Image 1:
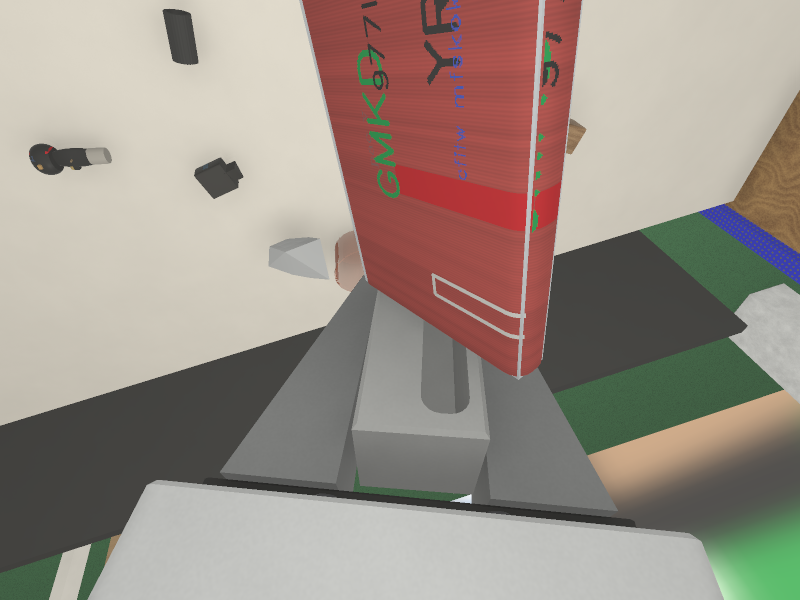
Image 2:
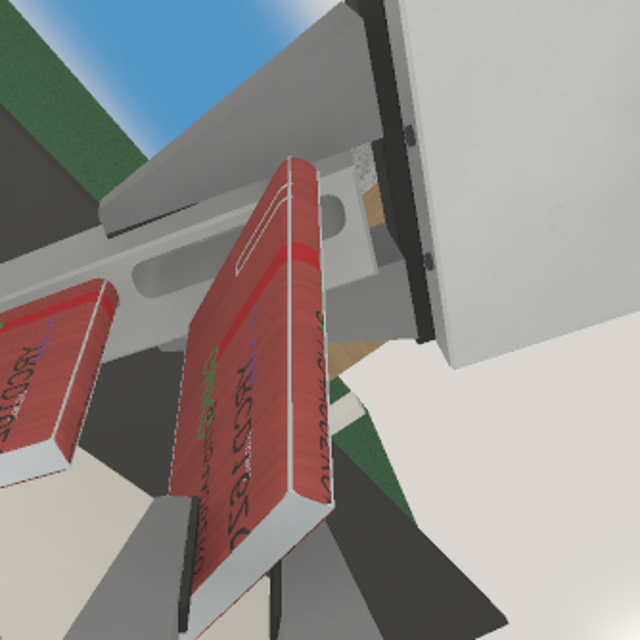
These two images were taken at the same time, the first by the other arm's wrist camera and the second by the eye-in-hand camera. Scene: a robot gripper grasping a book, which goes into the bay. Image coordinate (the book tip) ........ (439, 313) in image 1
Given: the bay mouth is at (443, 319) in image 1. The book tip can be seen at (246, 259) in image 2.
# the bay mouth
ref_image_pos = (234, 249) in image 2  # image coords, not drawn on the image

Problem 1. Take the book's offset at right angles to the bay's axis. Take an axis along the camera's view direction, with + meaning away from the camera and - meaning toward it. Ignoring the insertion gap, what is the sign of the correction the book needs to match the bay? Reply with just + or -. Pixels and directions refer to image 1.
+
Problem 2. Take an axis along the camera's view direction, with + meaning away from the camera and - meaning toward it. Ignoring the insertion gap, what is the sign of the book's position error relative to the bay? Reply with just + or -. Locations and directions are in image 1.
-
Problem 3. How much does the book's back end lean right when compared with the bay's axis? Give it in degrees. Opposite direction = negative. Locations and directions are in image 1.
-9
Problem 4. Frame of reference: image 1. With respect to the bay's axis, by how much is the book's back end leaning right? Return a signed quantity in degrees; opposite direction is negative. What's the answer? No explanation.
-9
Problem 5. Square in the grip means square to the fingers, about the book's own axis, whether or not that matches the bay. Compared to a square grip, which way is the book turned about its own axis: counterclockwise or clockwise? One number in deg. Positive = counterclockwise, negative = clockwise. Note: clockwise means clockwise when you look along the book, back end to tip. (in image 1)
-25
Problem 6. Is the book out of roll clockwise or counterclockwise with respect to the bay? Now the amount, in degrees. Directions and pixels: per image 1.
counterclockwise, 43°
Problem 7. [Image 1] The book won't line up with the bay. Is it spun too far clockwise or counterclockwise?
It's spun 43° too far counterclockwise.
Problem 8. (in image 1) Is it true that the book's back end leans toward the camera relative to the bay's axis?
no
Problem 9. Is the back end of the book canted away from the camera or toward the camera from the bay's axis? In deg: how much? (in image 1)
away, 3°
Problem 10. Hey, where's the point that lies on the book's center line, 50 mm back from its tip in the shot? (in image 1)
(418, 114)
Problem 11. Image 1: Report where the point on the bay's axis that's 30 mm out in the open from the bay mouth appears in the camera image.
(454, 227)
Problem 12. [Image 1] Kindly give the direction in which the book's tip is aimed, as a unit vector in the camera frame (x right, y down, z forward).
[0.14, 0.80, 0.59]
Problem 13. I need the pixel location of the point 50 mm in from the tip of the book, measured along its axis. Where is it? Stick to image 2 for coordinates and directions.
(239, 387)
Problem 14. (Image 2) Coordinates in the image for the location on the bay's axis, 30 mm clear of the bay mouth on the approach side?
(231, 302)
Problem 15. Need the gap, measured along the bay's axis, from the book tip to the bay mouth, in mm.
5 mm
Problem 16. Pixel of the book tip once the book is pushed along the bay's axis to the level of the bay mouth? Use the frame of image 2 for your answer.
(247, 251)
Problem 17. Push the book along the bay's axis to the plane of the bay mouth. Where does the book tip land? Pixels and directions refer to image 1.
(438, 326)
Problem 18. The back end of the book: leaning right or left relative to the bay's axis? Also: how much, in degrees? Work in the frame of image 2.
0°
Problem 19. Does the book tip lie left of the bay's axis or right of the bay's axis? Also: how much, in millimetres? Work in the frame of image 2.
right, 3 mm
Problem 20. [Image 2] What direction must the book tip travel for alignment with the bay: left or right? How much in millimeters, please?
left, 3 mm
